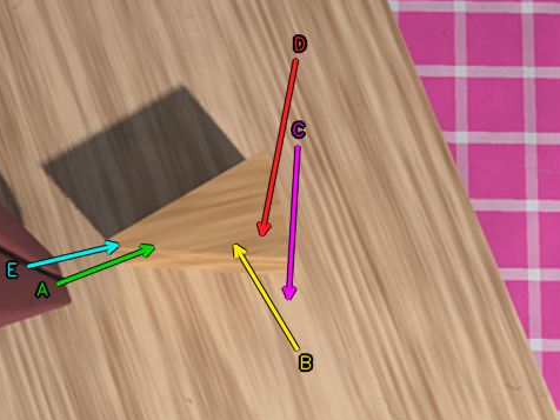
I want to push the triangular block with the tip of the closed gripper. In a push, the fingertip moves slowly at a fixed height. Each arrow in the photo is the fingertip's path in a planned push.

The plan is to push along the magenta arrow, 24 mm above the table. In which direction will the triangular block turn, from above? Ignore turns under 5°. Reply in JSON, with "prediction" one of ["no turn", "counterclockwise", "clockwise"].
{"prediction": "clockwise"}
